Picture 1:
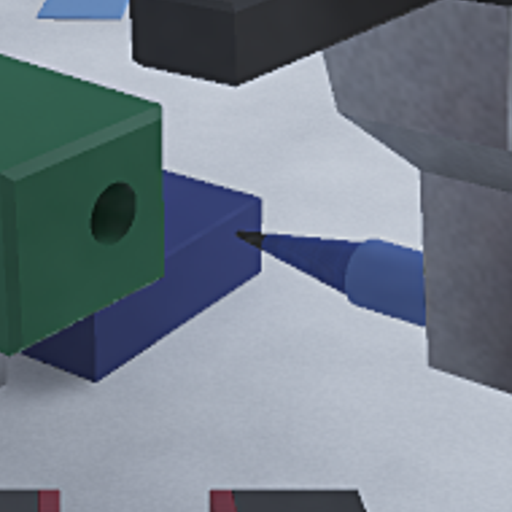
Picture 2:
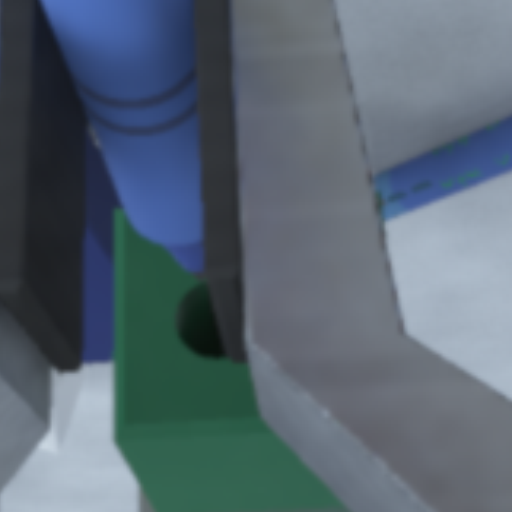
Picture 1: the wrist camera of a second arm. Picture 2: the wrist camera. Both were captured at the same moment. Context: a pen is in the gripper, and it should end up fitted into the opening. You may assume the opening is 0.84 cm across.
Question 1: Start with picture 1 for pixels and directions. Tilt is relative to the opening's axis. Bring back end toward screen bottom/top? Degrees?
Toward screen bottom, 3°
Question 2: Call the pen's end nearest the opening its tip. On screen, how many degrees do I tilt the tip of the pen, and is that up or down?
3°, up
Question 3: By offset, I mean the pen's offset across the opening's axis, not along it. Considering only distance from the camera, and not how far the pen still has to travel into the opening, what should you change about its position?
Move it farther from the camera
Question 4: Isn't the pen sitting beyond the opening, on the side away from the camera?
No
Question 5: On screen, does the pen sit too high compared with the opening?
Yes
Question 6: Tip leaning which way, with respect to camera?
Away from the camera.
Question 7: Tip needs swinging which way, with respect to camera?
Toward the camera.
